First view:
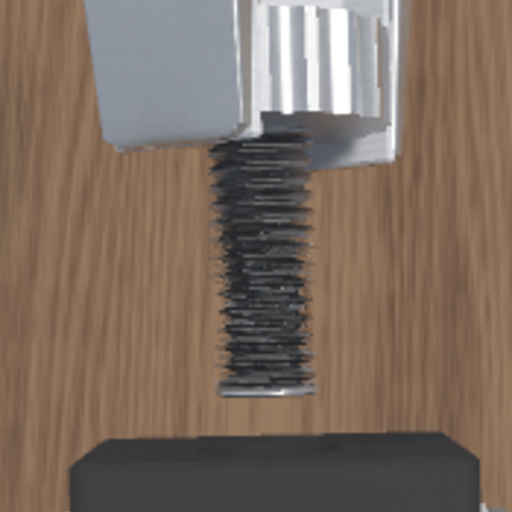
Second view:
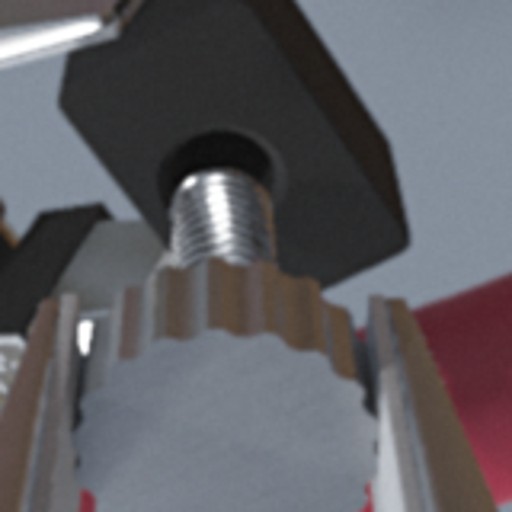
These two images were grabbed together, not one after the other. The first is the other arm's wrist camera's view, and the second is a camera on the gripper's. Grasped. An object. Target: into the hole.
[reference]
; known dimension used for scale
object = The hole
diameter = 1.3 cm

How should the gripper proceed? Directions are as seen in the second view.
It's lined up and straight, so push it straight in.
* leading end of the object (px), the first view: (267, 394)
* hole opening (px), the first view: (268, 448)
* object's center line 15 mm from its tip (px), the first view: (263, 256)
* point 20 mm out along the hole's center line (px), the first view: (263, 264)
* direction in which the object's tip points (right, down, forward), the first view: [0.03, 1.00, -0.04]
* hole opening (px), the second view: (221, 181)
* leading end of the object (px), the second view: (221, 209)
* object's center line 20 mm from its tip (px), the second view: (223, 318)
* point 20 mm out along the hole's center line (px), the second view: (223, 283)
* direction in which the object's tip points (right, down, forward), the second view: [0.04, -0.44, 0.90]
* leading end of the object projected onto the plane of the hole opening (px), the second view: (221, 181)
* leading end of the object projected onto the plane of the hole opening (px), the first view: (268, 448)

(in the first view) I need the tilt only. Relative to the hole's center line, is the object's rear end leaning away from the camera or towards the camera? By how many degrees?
0.0°
